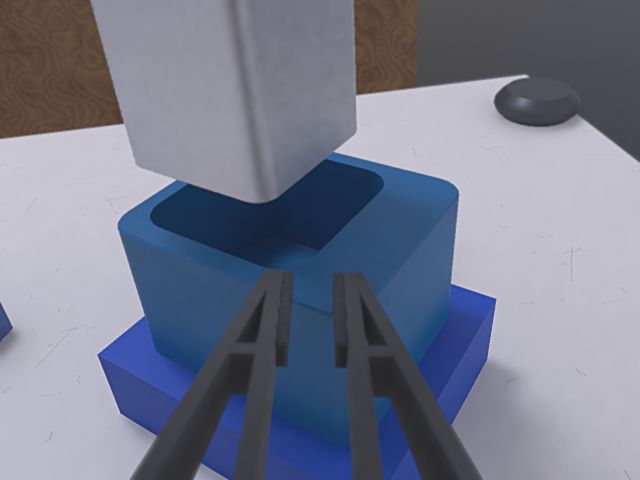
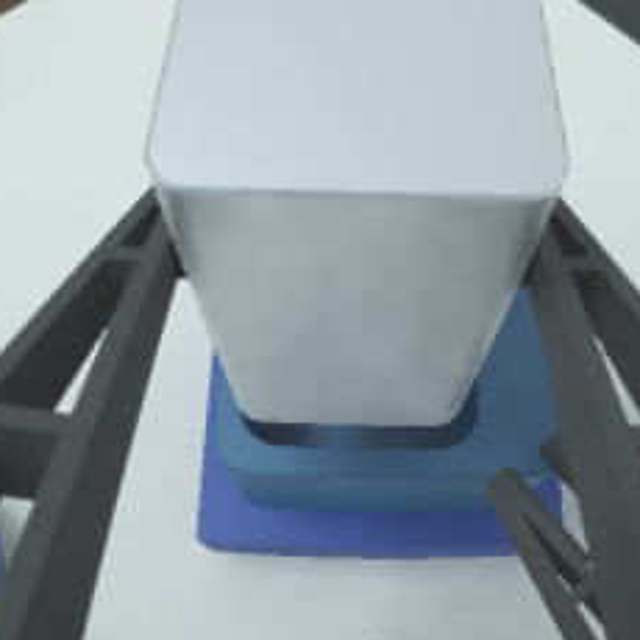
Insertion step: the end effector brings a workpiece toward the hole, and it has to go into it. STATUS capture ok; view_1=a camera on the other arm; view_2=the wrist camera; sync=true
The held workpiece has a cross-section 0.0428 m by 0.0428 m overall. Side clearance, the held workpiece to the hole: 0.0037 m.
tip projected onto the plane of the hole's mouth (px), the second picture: [349, 350]
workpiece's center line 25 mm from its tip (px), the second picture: [352, 265]
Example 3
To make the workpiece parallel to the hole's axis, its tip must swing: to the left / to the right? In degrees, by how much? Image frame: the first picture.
0°
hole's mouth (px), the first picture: [269, 197]
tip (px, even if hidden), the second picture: [350, 321]
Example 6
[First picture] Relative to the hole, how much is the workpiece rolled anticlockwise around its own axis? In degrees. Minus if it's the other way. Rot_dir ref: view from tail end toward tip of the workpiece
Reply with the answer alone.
0
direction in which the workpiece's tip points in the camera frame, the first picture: [0.06, 0.81, 0.59]
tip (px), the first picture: [248, 146]
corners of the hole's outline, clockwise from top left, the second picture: [254, 234], [469, 239], [480, 448], [236, 444]
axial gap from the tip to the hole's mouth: 16.0 mm
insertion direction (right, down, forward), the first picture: [0.06, 0.81, 0.58]
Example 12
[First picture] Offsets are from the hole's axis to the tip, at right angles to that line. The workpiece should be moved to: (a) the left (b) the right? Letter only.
b
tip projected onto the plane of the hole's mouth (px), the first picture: [256, 199]
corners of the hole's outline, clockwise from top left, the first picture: [135, 218], [253, 140], [395, 176], [292, 278]
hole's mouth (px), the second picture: [360, 338]
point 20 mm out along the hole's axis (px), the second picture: [362, 300]
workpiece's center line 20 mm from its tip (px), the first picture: [237, 69]
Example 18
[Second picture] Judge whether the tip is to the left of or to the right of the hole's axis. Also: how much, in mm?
2.2 mm left
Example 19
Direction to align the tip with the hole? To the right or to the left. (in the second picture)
right
